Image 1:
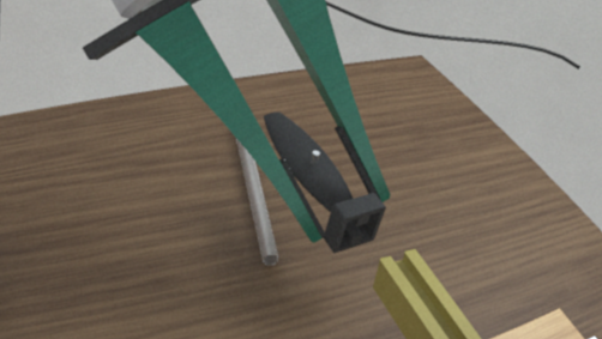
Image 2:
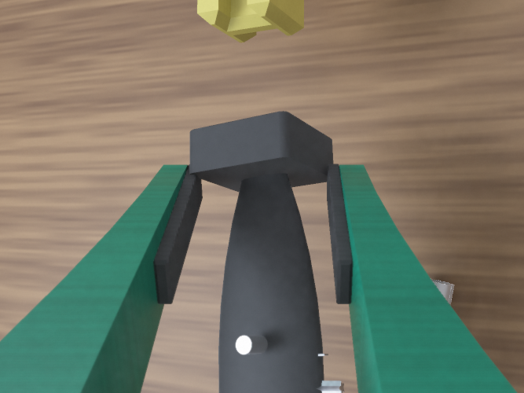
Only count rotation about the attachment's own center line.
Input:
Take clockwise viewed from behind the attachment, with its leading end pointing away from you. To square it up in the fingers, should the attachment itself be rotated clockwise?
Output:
yes
